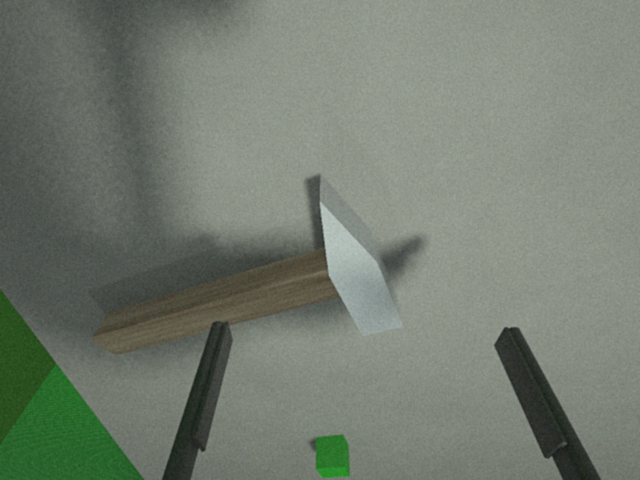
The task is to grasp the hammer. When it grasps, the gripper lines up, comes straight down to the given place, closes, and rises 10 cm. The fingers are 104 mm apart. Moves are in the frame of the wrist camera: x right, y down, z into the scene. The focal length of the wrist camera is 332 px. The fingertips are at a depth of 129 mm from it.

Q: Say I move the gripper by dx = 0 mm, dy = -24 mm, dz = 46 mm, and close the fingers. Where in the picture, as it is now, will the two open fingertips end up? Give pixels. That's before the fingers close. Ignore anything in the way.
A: [254, 261] and [451, 265]

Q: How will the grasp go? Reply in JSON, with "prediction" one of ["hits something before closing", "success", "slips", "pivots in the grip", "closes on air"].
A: {"prediction": "success"}

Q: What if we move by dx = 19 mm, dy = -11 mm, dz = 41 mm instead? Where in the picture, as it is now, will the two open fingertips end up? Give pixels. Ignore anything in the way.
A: [289, 287] and [493, 291]

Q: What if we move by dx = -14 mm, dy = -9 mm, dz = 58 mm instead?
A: [233, 286] and [418, 290]

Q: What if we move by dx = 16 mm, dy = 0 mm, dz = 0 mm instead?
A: [271, 330] and [538, 335]
